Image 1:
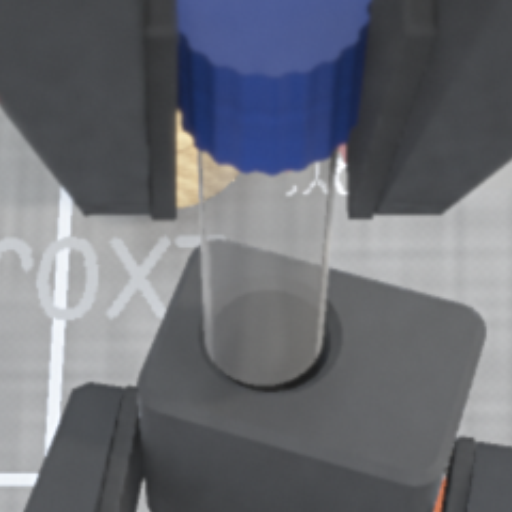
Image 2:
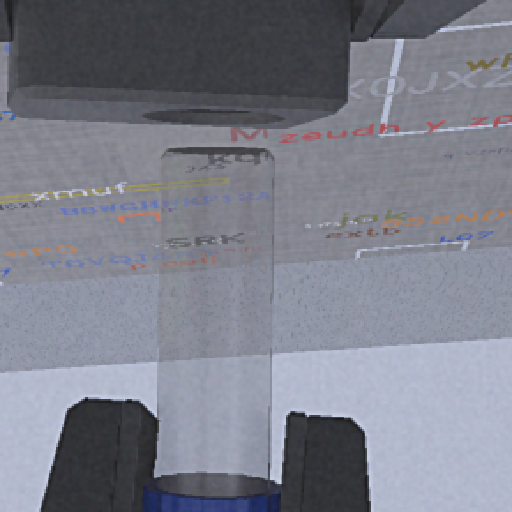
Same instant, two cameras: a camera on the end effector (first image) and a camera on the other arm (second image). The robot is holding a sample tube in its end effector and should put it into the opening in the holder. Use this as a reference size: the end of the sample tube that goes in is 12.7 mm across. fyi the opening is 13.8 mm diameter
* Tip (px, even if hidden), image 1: [263, 340]
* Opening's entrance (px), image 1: [270, 334]
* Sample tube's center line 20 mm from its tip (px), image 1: [265, 226]
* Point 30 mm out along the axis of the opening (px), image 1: [282, 157]
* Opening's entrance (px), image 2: [213, 117]
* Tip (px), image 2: [217, 150]
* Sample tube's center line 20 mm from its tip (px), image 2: [215, 331]
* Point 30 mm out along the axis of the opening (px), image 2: [204, 382]
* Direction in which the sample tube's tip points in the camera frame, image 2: [0.01, -1.00, -0.04]
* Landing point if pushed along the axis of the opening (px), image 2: [218, 114]
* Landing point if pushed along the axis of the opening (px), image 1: [262, 359]

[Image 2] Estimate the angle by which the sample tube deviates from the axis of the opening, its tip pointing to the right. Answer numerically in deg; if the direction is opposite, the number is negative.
-1.1

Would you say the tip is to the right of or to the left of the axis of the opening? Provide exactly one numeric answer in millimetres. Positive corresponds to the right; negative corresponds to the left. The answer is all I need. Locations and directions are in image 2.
0.6

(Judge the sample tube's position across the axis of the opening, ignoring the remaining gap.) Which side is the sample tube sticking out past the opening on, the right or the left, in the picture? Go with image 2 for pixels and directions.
right

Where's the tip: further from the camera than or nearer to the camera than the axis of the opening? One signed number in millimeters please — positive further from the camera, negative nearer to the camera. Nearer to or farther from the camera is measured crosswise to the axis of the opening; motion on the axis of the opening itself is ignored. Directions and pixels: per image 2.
-3.5
